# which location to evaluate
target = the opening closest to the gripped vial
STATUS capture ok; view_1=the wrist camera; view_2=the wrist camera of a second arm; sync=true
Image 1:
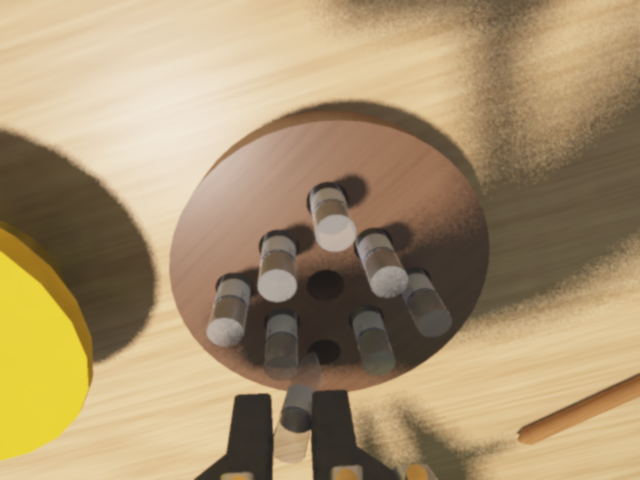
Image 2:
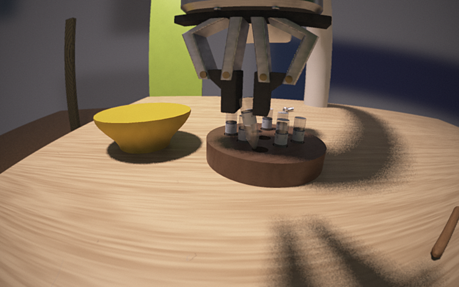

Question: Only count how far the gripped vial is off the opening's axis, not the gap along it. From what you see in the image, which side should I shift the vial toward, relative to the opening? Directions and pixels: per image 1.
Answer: The right
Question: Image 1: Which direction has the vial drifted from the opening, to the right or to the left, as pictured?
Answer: It has drifted to the left.
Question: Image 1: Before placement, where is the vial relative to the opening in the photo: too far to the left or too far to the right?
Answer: It's too far to the left.
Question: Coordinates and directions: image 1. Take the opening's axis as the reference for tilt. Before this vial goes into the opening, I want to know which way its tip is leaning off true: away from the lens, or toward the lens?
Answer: Away from the lens
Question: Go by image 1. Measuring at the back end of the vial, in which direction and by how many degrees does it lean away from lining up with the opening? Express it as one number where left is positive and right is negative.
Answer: +14°
